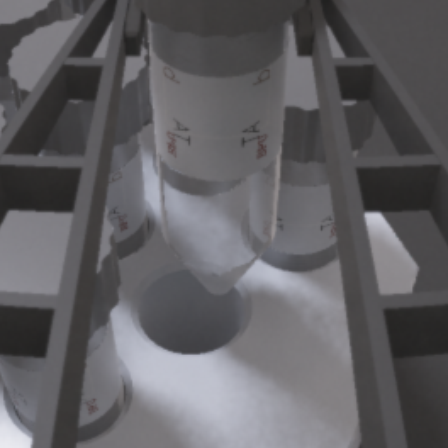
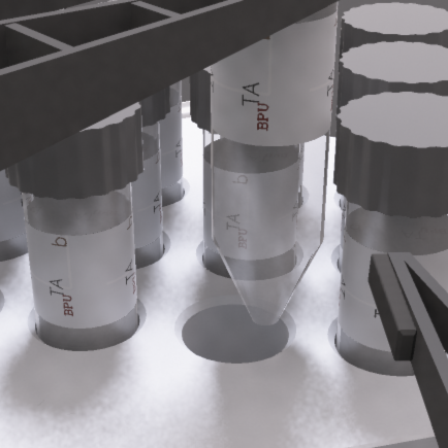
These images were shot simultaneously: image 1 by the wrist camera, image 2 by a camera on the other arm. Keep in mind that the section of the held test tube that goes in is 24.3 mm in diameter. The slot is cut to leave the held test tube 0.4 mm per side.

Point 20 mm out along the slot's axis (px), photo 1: [188, 254]
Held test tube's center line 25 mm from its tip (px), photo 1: [218, 214]
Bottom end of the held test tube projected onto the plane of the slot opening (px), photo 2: [264, 333]
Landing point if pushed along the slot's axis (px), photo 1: [218, 295]
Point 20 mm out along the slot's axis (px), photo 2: [235, 253]
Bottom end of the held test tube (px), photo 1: [218, 284]
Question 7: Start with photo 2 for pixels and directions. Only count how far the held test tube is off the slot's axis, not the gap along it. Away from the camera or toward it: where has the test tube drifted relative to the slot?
Toward it
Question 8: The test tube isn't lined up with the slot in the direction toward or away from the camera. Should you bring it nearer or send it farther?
Farther
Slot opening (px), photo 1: [191, 306]
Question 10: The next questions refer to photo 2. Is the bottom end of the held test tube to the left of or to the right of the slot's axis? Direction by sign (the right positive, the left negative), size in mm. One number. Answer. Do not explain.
7
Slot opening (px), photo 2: [235, 327]
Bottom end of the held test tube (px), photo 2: [265, 318]
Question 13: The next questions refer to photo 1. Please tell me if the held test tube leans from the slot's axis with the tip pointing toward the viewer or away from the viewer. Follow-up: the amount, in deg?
0.0 degrees
